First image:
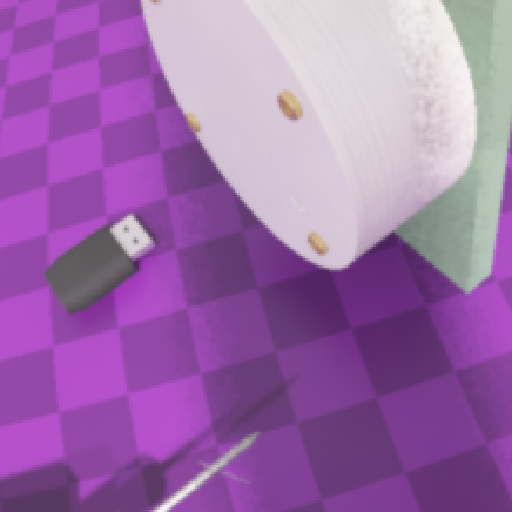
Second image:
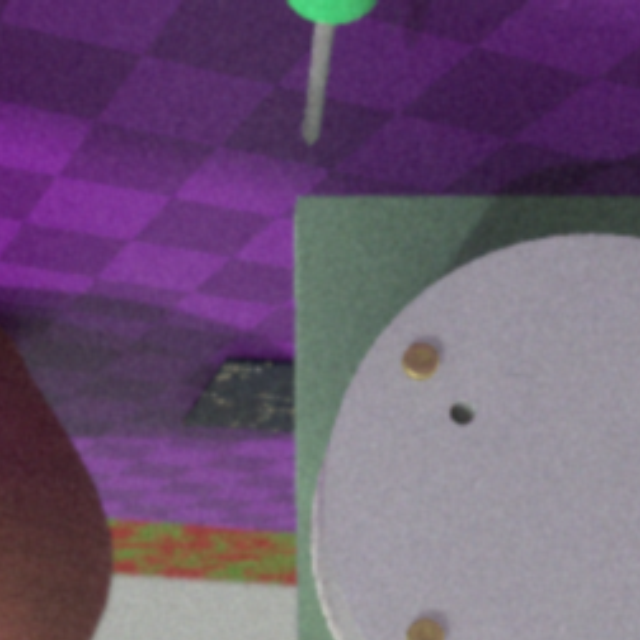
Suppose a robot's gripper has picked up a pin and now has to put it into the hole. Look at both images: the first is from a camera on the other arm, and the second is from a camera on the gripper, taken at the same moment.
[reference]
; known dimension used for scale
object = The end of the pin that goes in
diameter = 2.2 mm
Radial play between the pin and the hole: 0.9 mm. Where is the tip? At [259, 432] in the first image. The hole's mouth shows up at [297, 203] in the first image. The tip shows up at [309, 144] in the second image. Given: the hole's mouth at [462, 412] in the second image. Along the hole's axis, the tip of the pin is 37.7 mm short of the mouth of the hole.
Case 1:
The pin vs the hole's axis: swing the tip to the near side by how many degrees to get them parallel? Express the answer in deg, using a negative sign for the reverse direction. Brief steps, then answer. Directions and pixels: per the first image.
If it were straight, the pin would be seen about 87° from end-on
It's seen about 87° from end-on
Its back end leans 87 - 87 = 0°
=> 0
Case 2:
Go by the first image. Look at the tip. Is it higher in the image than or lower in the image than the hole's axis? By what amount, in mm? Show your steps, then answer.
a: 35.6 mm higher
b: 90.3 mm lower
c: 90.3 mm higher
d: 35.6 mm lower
Tip at [259, 432], hole at [297, 203]
Gap along the axis ≈ 37.7 mm
Pushed straight in, it lands at [381, 332]
Its miss has a component of 153.6 px toward the bottom of the picture
Scale that way ≈ 4.32 px/mm
Offset = 153.6 / 4.32 = 35.6 mm
=> d
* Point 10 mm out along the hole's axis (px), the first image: [263, 228]
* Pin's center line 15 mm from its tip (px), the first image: [208, 472]
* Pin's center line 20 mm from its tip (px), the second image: [320, 64]
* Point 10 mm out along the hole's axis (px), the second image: [474, 394]
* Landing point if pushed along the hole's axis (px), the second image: [294, 255]
